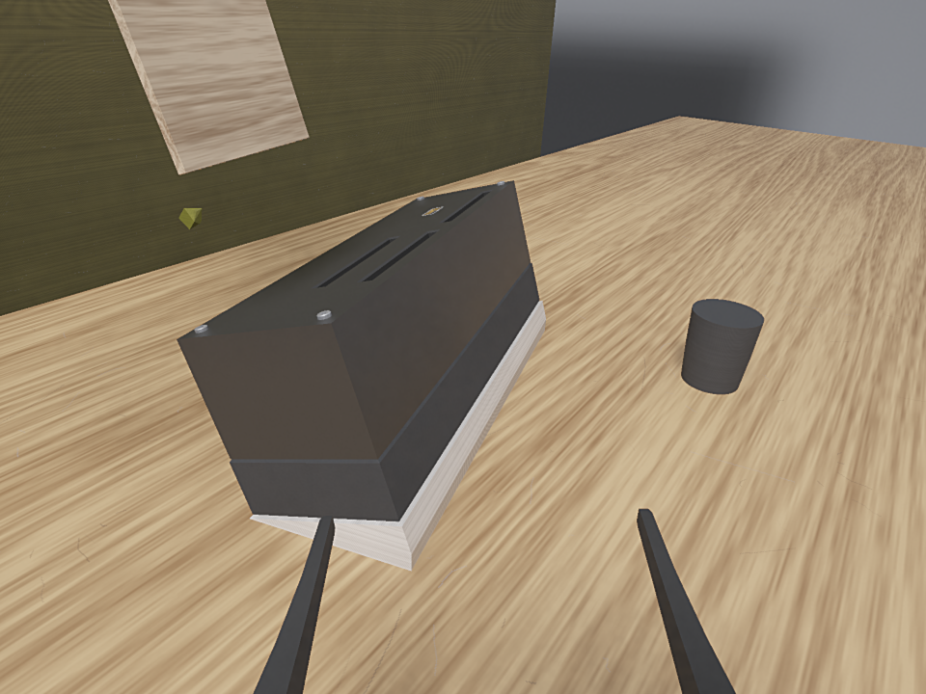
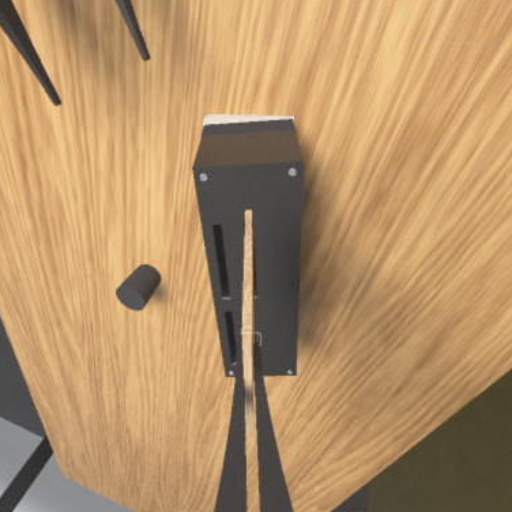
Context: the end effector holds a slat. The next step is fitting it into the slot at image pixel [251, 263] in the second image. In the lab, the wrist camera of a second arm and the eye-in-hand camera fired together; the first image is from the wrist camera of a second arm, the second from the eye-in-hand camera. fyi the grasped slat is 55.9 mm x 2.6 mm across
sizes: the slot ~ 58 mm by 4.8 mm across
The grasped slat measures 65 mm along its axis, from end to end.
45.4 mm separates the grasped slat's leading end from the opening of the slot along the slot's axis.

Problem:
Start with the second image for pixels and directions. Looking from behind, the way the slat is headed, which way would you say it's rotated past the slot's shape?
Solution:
Clockwise.
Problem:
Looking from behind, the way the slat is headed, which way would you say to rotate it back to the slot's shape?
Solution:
Counterclockwise.
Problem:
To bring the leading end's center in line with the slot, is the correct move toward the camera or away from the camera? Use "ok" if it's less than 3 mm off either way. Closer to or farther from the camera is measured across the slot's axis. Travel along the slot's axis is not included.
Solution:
Away
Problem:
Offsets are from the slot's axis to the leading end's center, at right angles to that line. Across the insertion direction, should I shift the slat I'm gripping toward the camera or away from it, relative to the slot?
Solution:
I should shift it away from the camera.
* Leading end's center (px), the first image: (252, 154)
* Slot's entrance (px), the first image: (360, 259)
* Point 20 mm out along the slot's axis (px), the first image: (344, 206)
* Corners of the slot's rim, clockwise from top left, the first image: (313, 287), (388, 237), (398, 236), (325, 286)
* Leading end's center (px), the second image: (249, 262)
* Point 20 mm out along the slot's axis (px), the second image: (251, 285)
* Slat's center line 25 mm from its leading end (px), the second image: (249, 301)
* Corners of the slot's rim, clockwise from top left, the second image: (244, 223), (252, 223), (257, 297), (250, 297)
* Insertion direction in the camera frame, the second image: [0.03, -0.59, 0.80]
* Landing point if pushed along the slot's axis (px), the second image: (250, 211)
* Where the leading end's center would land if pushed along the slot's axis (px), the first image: (302, 296)
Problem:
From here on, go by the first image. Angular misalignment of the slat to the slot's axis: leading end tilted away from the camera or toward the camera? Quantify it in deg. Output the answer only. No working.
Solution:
0°
